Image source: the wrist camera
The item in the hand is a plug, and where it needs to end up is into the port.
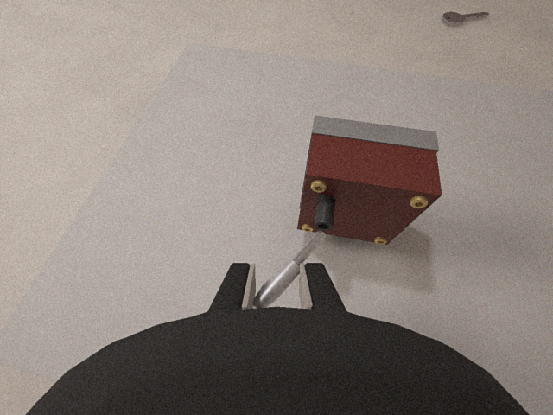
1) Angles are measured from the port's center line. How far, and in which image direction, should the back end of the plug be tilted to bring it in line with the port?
31° to the right
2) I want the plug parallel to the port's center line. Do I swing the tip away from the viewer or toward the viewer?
toward
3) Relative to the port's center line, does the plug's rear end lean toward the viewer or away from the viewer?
toward
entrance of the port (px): (323, 226)
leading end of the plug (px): (322, 232)
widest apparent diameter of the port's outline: 11 px
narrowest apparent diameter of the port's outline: 5 px
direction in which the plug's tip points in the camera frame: [0.67, -0.64, 0.39]
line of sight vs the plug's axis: 64°
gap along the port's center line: 0.22 cm
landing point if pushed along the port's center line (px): (323, 227)
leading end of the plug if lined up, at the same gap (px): (322, 231)
